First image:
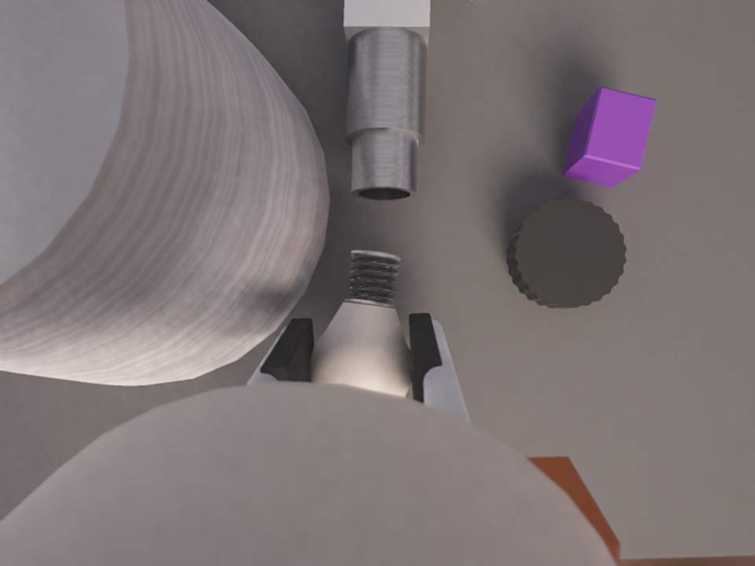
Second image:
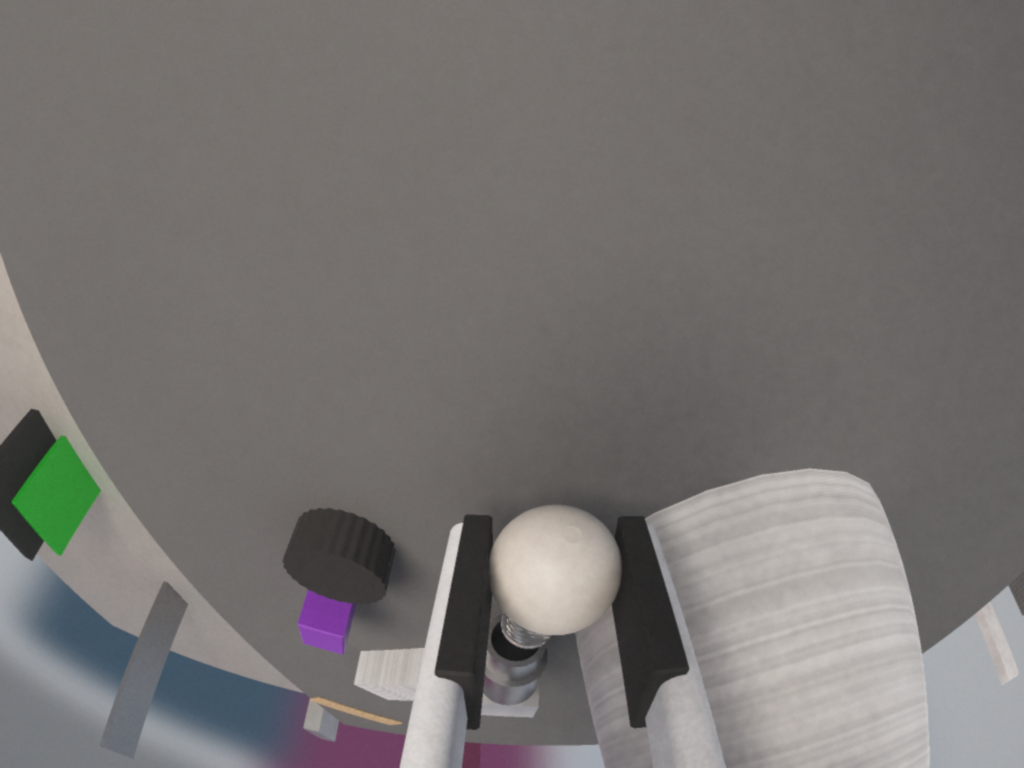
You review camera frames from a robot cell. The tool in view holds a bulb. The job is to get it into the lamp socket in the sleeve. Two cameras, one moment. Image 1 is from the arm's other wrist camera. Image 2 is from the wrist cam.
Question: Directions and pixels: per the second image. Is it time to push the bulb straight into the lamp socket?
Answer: No. Swing the bulb's tail end 6° left, pivoting on its leading end. Shift the bulb 2 mm left and 2 mm away from the camera. Then slide it straight in.

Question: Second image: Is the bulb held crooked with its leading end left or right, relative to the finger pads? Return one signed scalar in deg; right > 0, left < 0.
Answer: -10
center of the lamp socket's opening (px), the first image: (384, 194)
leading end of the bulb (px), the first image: (375, 253)
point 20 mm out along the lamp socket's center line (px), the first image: (382, 266)
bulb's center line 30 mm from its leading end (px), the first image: (361, 365)
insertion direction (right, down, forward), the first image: [0.02, -1.00, 0.07]
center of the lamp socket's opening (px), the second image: (515, 638)
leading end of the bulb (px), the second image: (526, 625)
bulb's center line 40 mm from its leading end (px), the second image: (566, 545)
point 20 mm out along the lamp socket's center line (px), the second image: (521, 611)
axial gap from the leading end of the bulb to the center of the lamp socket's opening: 17 mm
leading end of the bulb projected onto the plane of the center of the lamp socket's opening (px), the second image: (521, 647)
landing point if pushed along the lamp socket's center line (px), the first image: (377, 191)

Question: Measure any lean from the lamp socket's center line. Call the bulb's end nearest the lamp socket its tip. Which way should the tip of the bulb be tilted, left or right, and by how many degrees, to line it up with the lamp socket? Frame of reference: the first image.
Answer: Left, 6 degrees

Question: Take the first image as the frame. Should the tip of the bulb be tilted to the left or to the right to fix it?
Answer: The tip should be tilted to the left.
